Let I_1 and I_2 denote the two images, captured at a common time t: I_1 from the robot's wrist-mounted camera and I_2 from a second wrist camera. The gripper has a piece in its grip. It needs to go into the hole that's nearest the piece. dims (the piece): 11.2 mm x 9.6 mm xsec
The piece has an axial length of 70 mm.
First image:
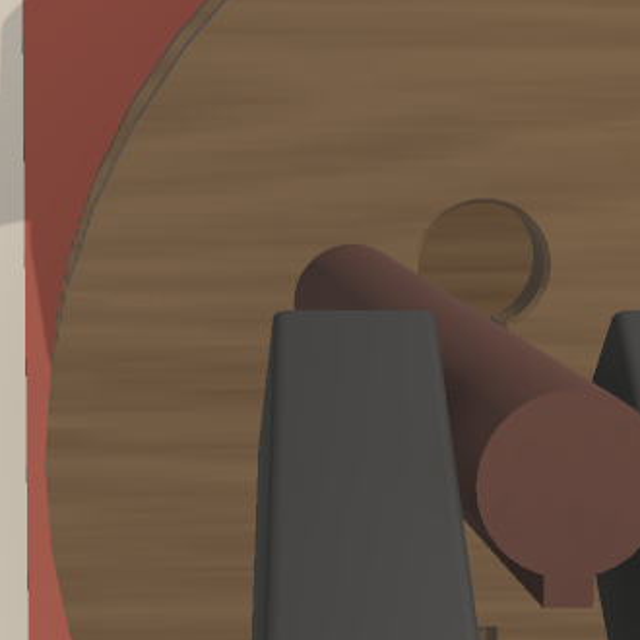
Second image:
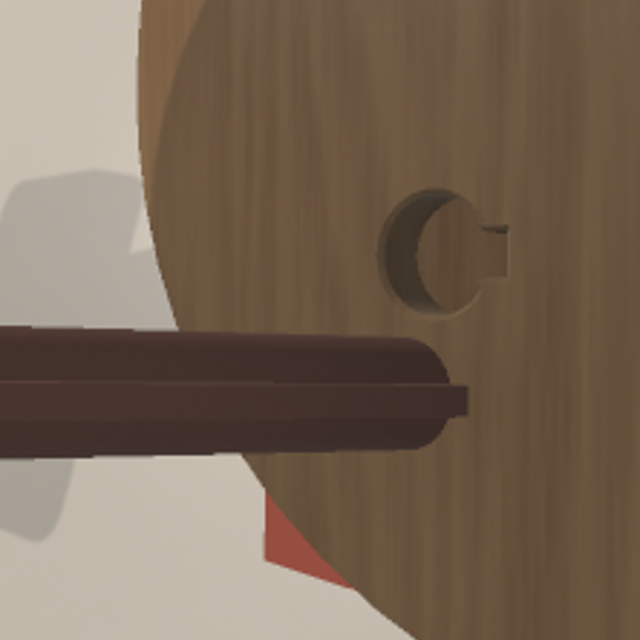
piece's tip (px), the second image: [403, 393]
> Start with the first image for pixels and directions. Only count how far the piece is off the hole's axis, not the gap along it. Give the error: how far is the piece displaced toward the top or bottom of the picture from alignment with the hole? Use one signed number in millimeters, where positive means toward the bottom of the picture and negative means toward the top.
+2.0 mm
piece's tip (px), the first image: [351, 301]
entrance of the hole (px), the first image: [481, 266]
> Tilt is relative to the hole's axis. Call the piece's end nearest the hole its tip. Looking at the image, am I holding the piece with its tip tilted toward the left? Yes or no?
Yes
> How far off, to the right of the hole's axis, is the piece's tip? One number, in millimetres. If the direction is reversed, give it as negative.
-12.0
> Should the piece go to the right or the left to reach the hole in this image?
The right
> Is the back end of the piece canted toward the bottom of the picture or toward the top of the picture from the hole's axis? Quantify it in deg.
2° up
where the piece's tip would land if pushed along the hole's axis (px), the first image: [342, 289]
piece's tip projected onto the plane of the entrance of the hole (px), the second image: [450, 391]
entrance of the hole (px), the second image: [431, 254]
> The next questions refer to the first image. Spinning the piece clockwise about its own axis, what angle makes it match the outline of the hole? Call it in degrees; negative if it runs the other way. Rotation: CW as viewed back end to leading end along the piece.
0
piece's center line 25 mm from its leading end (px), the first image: [406, 346]
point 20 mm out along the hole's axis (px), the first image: [531, 306]
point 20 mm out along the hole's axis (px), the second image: [260, 249]
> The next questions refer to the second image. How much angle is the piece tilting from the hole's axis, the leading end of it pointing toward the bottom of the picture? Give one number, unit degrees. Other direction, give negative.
2
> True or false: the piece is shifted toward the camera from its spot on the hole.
True
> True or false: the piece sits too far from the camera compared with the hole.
False
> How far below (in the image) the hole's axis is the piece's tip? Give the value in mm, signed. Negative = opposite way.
12.1
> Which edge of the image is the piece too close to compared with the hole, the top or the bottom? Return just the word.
bottom
